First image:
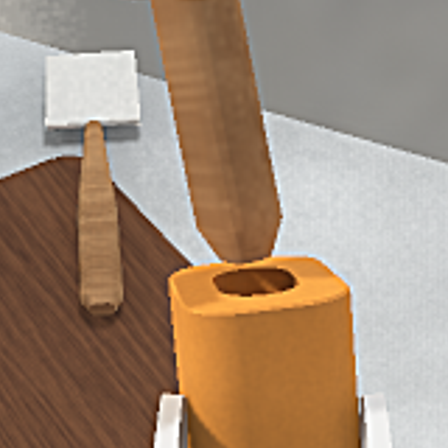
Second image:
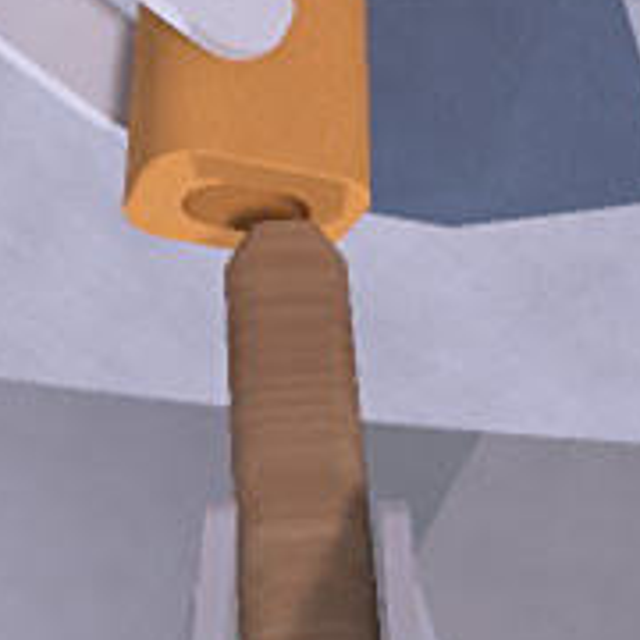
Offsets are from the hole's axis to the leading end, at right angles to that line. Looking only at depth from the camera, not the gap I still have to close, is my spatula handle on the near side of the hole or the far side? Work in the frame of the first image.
It's on the far side.
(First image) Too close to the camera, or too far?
Too far.
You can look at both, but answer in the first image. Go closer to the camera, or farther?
Closer.
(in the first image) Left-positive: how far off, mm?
0.7 mm
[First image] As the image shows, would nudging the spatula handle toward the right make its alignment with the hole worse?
No
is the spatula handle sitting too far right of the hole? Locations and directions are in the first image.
no
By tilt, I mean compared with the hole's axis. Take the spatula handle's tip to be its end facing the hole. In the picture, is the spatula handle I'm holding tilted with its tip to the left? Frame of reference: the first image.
No
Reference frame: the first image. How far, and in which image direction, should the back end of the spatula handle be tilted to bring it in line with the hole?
7° to the right
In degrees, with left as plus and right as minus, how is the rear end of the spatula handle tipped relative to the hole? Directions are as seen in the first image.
+7°
